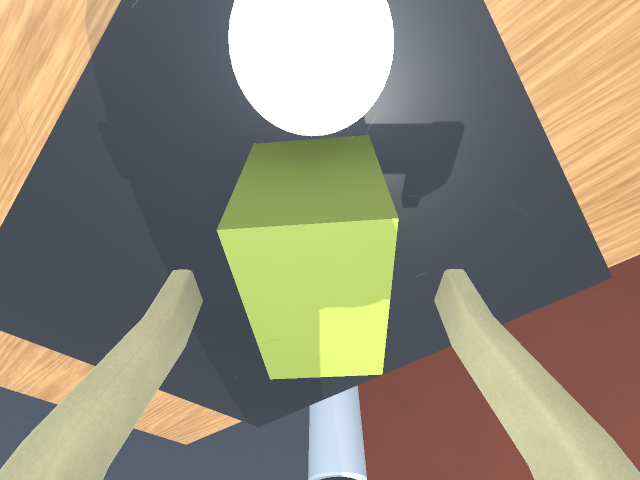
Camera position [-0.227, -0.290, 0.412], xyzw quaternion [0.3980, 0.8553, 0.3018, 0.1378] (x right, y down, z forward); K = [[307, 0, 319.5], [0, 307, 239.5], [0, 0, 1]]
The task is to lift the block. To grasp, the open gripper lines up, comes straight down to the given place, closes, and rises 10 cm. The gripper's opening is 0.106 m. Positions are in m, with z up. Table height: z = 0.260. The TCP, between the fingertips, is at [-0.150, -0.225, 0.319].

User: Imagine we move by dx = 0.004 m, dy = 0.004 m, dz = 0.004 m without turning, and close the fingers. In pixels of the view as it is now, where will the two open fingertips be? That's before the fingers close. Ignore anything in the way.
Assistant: [199, 303] and [440, 302]

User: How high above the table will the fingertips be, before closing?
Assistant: 0.064 m

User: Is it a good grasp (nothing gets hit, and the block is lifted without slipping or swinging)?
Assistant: Yes.
